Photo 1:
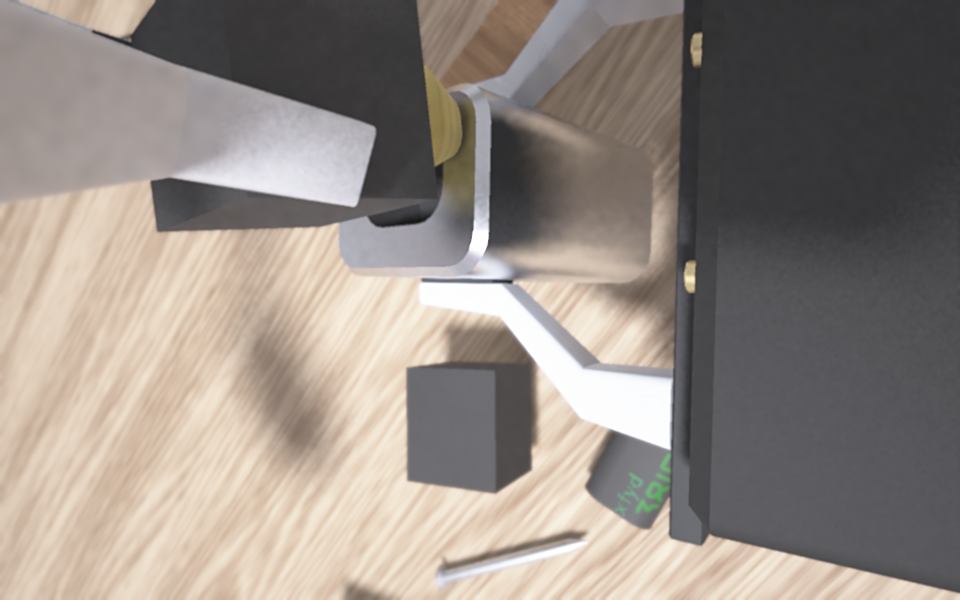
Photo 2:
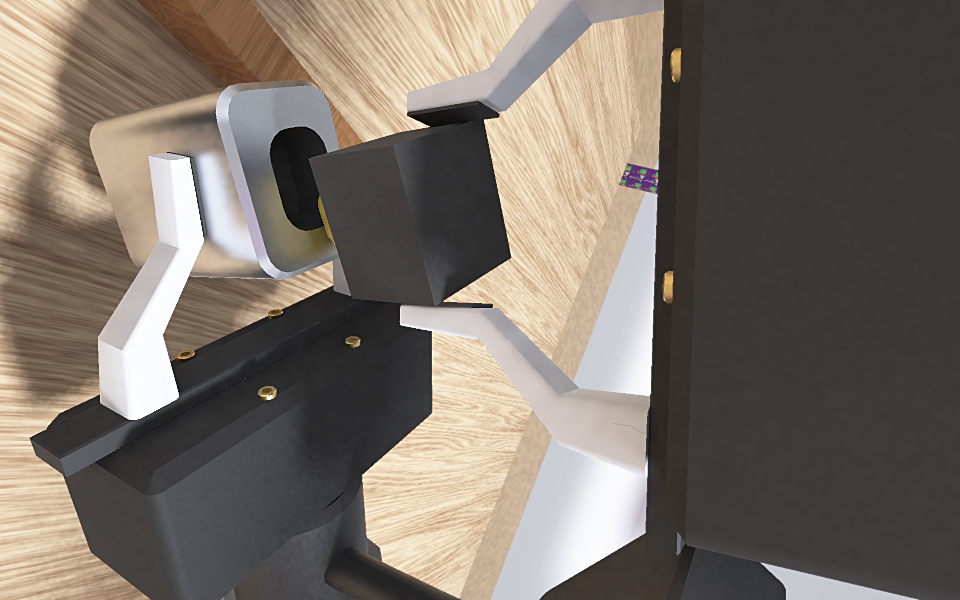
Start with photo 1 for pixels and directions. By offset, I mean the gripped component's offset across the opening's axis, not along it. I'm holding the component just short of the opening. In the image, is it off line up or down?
up
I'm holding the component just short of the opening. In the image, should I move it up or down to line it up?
down
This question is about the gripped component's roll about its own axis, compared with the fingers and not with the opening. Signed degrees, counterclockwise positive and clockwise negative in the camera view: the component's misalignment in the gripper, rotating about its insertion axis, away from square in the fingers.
25°
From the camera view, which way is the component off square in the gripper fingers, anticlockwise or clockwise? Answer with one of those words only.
anticlockwise
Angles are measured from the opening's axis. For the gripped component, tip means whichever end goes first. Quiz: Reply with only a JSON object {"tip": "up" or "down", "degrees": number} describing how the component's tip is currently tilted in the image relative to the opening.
{"tip": "up", "degrees": 7}
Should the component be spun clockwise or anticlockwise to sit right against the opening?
clockwise
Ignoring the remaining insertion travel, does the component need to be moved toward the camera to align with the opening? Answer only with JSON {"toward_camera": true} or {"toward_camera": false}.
{"toward_camera": false}
